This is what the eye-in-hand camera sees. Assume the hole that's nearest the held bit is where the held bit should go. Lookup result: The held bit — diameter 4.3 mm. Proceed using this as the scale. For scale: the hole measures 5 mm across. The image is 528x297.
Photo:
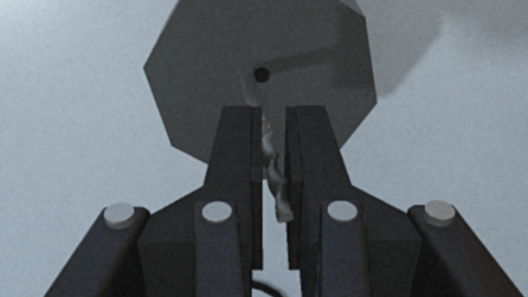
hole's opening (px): [261, 75]
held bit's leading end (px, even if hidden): [247, 78]
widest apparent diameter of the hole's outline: 17 px
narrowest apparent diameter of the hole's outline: 16 px
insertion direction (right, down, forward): [-0.01, -0.50, 0.87]
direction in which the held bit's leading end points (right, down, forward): [-0.14, -0.49, 0.86]
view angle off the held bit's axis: 23°
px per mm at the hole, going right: 3.3
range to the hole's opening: 16.4 cm
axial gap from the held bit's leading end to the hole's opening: 4.5 mm
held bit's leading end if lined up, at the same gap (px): [261, 81]
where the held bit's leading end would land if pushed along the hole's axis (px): [247, 72]
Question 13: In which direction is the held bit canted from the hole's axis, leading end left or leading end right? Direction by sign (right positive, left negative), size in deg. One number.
-7
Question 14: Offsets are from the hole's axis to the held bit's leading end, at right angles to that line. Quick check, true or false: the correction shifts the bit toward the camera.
False
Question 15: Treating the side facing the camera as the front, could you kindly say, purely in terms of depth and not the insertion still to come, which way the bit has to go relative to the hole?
Toward the back
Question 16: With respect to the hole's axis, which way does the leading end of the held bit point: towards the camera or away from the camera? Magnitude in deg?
0°
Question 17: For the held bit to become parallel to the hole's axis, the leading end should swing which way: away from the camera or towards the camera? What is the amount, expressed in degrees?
0°
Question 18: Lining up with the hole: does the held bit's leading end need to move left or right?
right
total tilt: 7°
